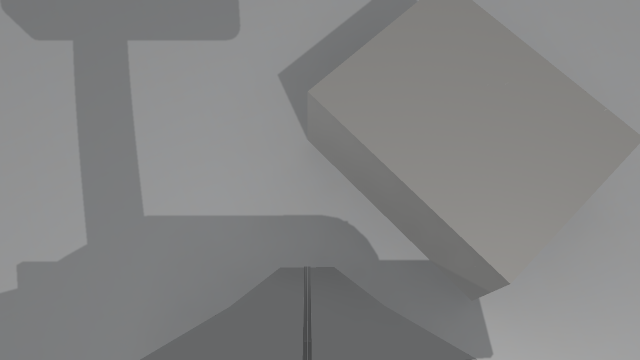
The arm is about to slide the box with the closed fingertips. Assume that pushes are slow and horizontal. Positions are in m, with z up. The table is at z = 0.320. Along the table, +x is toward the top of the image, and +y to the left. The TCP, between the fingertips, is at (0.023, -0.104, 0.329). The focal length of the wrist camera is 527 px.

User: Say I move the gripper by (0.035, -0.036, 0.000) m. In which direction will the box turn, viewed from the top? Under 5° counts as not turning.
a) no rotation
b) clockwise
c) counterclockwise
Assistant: a
